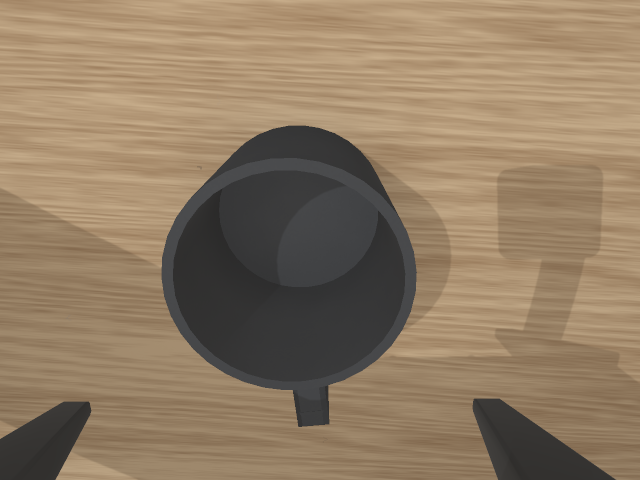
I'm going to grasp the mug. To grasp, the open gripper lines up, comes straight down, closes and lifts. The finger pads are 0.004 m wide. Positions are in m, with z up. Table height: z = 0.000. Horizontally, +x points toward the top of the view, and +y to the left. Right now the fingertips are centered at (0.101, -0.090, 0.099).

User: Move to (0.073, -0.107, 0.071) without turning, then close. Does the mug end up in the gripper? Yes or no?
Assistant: No

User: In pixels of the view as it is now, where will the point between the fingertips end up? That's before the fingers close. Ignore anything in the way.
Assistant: (337, 416)
